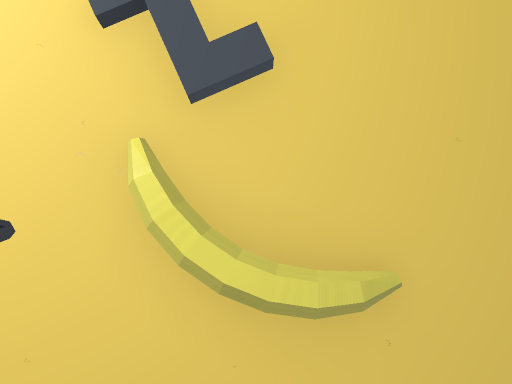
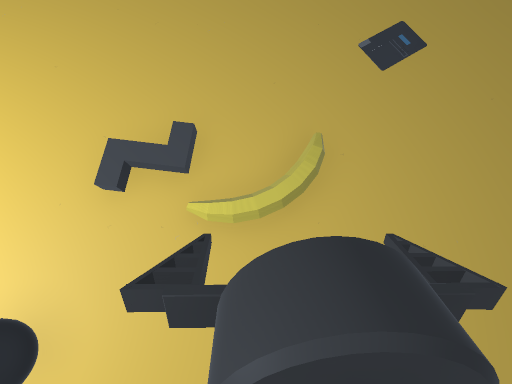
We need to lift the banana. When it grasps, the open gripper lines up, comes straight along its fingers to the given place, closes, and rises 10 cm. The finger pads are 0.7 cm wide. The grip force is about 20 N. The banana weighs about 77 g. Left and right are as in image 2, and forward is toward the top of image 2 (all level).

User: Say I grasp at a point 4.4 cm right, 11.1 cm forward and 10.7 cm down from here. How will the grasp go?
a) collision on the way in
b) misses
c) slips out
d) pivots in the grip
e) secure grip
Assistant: b
